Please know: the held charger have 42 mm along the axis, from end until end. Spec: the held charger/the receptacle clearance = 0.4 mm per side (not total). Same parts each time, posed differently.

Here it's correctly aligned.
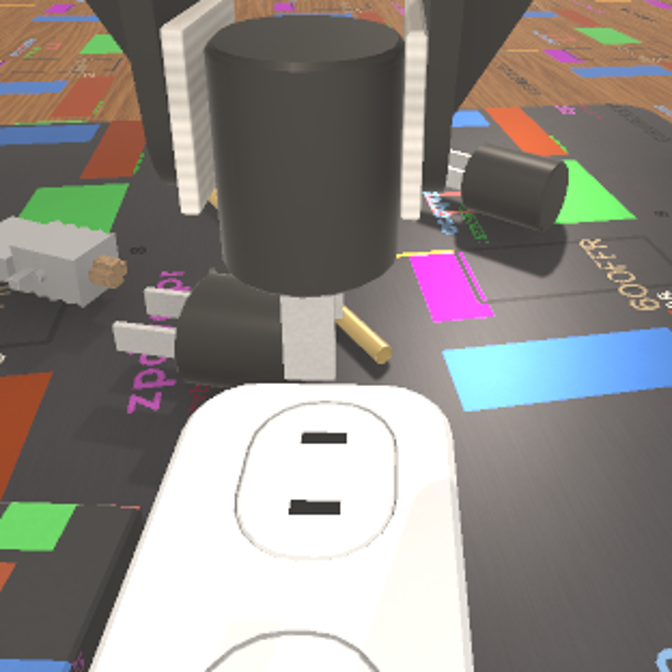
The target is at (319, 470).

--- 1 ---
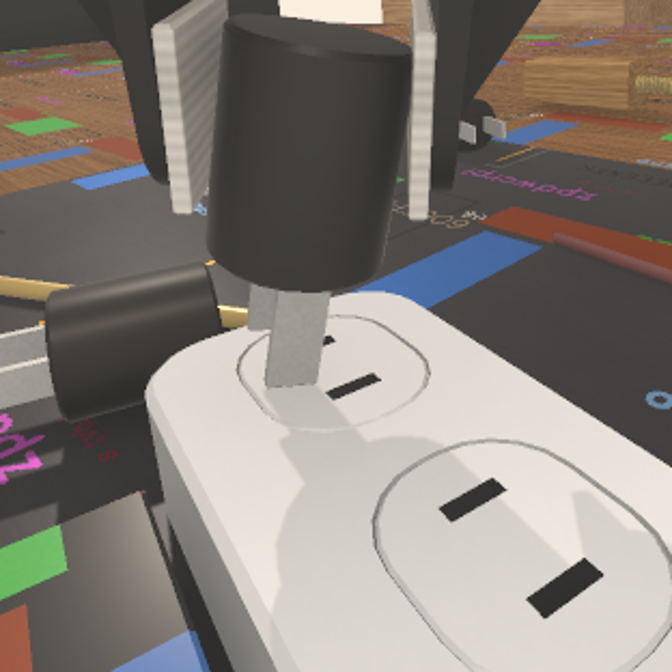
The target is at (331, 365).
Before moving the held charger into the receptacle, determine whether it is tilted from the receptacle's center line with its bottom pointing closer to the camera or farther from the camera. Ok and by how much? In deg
Farther, 4°
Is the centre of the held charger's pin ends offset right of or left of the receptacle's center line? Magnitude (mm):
Left, 6.7 mm
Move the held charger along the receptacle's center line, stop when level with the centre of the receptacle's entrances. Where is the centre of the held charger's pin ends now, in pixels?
(283, 383)
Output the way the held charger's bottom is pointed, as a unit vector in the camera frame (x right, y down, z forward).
[-0.17, 0.94, 0.30]

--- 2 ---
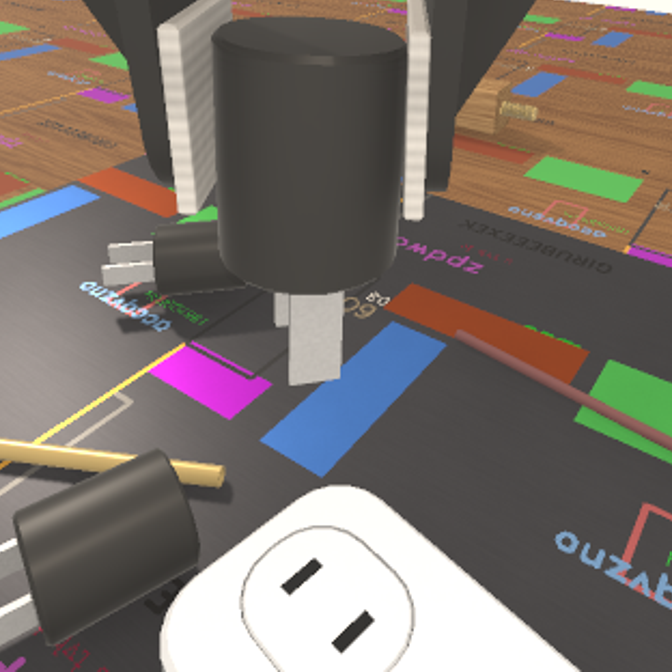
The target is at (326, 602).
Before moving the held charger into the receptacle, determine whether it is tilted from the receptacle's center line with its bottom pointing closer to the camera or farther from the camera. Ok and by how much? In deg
Closer, 2°
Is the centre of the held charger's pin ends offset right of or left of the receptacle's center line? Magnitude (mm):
Left, 1.8 mm
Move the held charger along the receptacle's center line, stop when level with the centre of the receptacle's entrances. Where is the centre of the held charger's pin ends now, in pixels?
(315, 591)
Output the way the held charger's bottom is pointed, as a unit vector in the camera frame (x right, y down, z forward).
[-0.07, 0.93, 0.36]

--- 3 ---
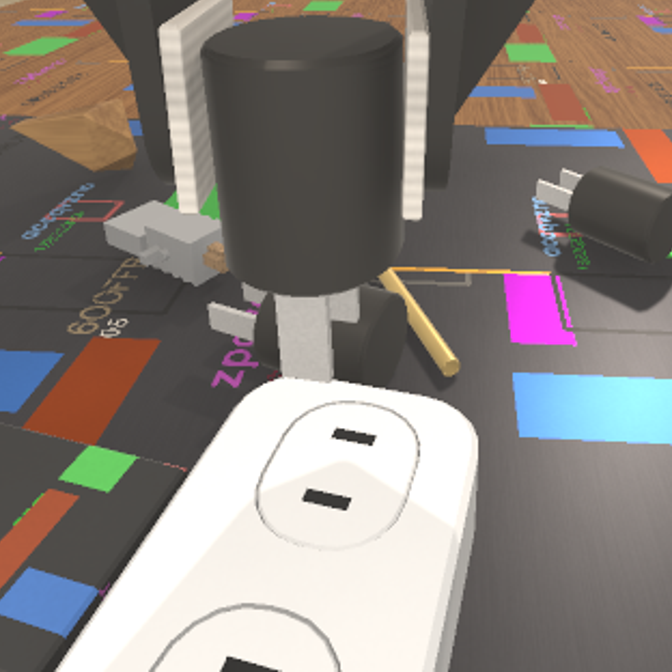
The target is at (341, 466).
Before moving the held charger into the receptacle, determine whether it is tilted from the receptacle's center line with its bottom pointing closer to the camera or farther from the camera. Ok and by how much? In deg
0°
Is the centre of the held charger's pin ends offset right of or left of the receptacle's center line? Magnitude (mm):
Left, 1.5 mm
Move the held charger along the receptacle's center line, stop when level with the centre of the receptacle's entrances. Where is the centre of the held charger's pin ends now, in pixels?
(332, 491)
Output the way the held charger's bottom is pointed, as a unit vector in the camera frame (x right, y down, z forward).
[0.00, 0.92, 0.40]

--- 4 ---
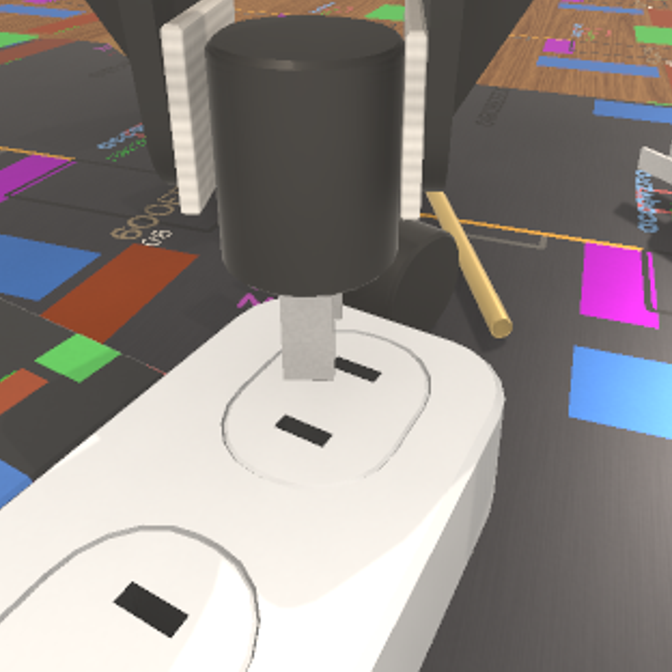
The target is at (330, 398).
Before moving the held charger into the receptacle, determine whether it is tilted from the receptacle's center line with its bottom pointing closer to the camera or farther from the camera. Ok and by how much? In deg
0°
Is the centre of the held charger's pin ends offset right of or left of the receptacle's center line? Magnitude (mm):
Left, 1.9 mm
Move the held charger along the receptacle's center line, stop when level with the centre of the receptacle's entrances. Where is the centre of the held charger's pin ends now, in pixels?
(315, 371)
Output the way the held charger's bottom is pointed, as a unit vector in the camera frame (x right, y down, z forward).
[-0.04, 0.92, 0.40]

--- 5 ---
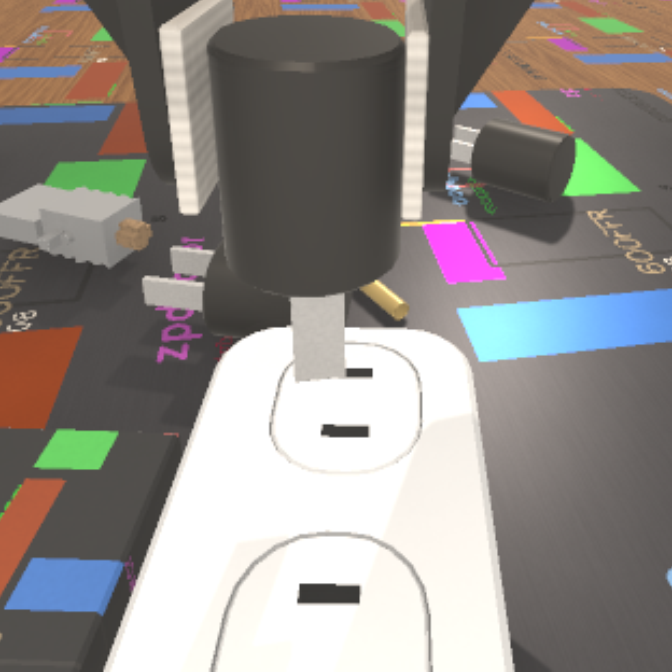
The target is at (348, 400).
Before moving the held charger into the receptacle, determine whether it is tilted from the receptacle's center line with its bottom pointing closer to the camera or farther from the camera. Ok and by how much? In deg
0°
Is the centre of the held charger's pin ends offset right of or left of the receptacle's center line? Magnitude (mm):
Left, 4.5 mm
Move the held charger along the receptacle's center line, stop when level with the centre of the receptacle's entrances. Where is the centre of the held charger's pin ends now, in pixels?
(319, 443)
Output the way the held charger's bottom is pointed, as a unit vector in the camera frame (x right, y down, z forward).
[-0.03, 0.91, 0.41]

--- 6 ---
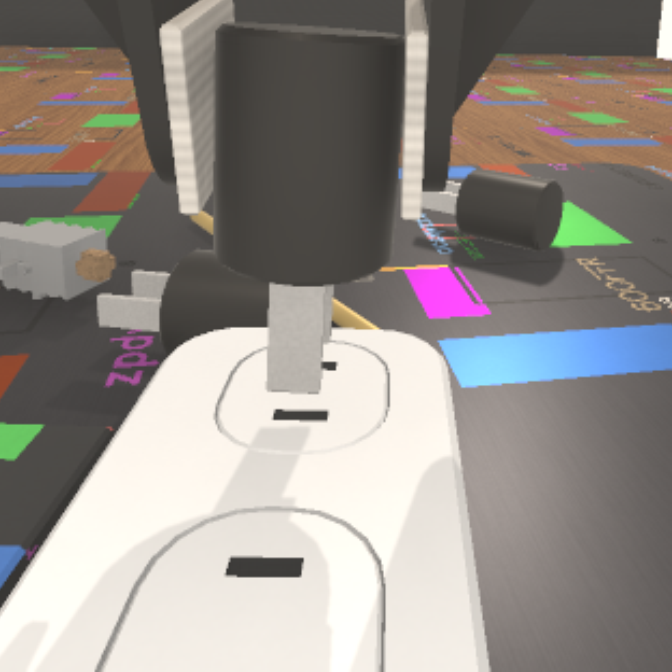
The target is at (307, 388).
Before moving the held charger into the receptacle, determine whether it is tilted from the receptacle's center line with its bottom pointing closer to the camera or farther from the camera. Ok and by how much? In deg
0°
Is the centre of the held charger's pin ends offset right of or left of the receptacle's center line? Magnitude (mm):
Left, 0.8 mm
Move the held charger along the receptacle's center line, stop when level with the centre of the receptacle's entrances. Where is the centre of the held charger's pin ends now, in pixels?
(301, 415)
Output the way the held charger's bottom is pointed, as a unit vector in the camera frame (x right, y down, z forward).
[-0.07, 0.97, 0.22]

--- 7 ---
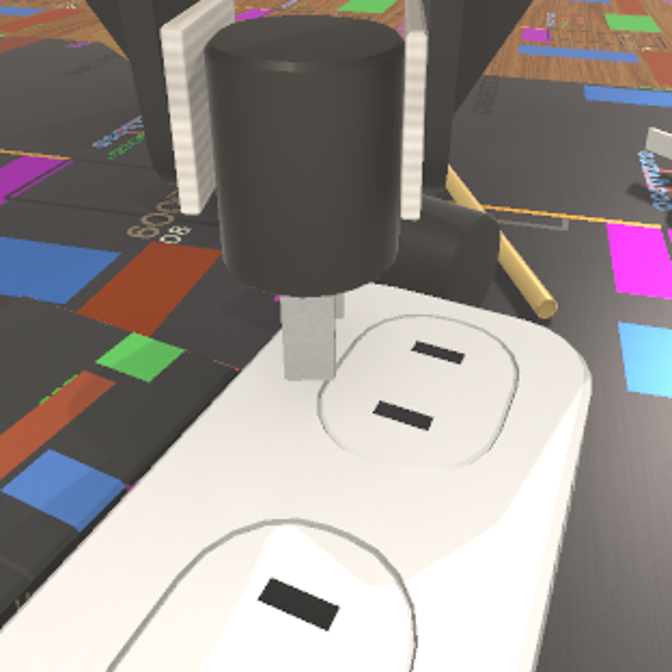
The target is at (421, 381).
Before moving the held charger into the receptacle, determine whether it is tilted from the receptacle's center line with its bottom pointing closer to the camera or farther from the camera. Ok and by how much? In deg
0°
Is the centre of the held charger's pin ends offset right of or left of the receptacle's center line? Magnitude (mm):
Left, 13.9 mm
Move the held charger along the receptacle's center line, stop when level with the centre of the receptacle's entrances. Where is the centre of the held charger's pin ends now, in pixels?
(316, 350)
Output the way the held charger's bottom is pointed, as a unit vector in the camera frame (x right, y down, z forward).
[-0.03, 0.91, 0.41]
